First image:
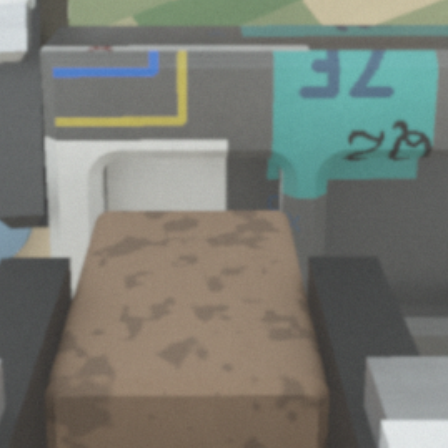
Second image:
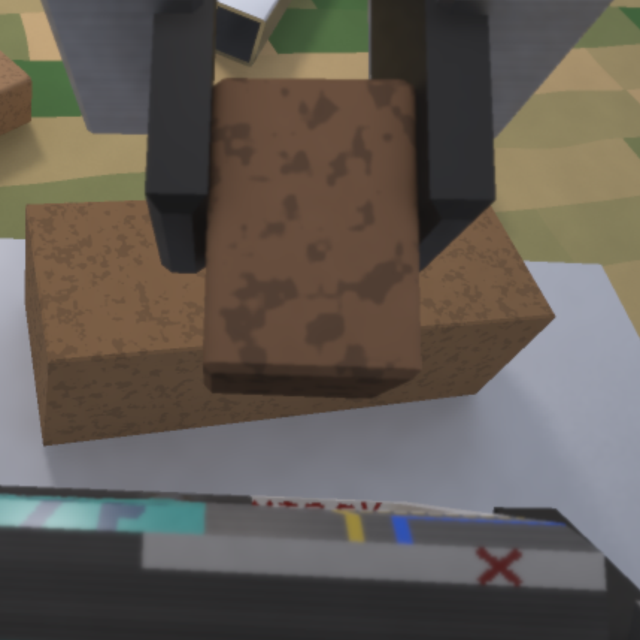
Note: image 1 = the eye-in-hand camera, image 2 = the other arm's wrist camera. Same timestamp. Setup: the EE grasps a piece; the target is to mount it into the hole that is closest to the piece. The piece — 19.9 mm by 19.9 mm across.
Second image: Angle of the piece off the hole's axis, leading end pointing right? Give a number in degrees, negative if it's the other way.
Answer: 0

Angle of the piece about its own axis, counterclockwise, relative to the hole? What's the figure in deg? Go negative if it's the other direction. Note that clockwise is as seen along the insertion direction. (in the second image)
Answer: 0
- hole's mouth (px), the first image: [192, 246]
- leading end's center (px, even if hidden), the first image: [192, 293]
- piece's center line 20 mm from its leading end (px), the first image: [189, 418]
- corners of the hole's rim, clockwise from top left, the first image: [99, 163], [284, 162], [280, 325], [105, 326]
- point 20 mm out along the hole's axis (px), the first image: [190, 342]
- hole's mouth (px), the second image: [299, 502]
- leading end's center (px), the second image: [299, 387]
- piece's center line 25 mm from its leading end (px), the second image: [301, 159]
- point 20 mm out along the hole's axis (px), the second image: [300, 308]
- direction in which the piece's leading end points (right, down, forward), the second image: [-0.04, 0.98, -0.19]
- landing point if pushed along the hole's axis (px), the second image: [298, 502]
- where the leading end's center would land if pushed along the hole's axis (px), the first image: [193, 243]
